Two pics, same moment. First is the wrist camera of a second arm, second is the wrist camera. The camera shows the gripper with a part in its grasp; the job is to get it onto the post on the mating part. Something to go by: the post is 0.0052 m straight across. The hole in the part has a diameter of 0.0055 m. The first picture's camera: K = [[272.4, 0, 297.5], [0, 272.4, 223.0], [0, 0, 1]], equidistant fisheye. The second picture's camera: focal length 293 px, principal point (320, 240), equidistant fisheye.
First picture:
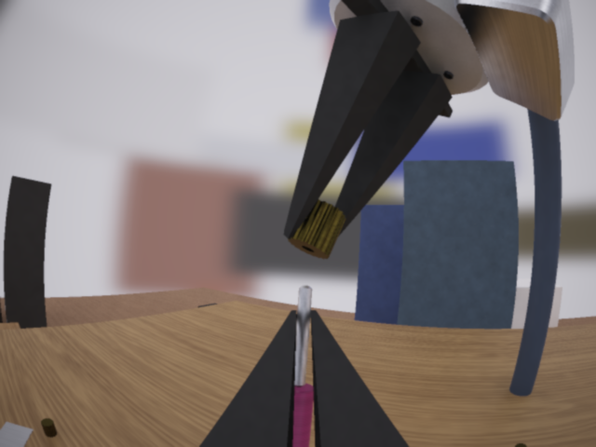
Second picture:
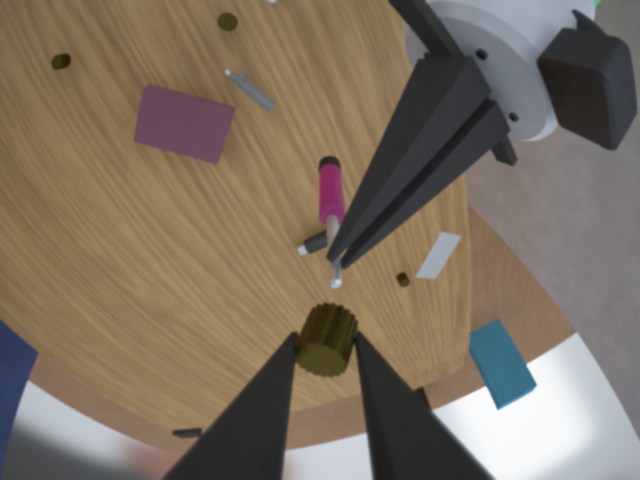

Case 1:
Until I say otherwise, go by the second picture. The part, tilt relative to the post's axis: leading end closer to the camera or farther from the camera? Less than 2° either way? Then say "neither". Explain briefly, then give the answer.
Leading end at (333, 321)
10 mm back along its center line: (325, 342)
If it were straight, that would be at (334, 346)
The difference has a component of 3.0 px closer to the camera
At about 1.25 px/mm, that's 3.0 / 1.25 = 2.4 mm
Its tail end leans asin(2.4 / 10) = 14° that way, so its leading end points farther from the camera
Answer: Farther
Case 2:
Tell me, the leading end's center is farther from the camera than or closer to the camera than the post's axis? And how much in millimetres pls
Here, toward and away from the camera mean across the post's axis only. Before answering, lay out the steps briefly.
The second picture: leading end at (333, 321), post at (335, 285)
The first picture: leading end at (307, 249), post at (305, 285)
Let g be the gap along the axis, d the offset away from the second picture's camera, and s the offset to the right in the second picture
s ≈ -1.0 mm
In the second picture it looks 12.6 mm out along the axis: 0.8 g + 0.6 d = 12.6
In the first picture it looks 14.7 mm out along the axis: 1.0 g - 0.04 d + 0.04 s = 14.7
Solving: g = 14.8 mm, d = 1.3 mm
Answer: Farther, 1.3 mm
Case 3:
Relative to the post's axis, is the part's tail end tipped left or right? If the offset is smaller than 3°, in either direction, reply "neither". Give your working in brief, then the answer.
Leading end at (333, 321)
10 mm back along its center line: (325, 342)
If it were straight, that would be at (334, 346)
The difference has a component of 8.2 px left
At about 3.02 px/mm, that's 8.2 / 3.02 = 2.7 mm
Its tail end leans asin(2.7 / 10) = 16° that way, so its leading end points right
Answer: Left
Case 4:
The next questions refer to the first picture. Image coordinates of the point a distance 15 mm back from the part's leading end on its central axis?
(322, 217)
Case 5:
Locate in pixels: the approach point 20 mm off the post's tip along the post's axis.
(309, 235)
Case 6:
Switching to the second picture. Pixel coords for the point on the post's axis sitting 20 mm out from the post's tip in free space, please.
(336, 332)
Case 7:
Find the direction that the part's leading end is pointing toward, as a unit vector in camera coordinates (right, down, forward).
[0.29, -0.49, 0.82]
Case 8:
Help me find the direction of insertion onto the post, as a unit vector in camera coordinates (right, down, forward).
[0.00, -0.70, 0.71]
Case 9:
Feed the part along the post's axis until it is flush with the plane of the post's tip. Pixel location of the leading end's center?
(332, 287)
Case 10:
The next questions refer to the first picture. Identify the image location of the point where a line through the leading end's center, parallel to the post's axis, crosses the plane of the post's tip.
(305, 285)
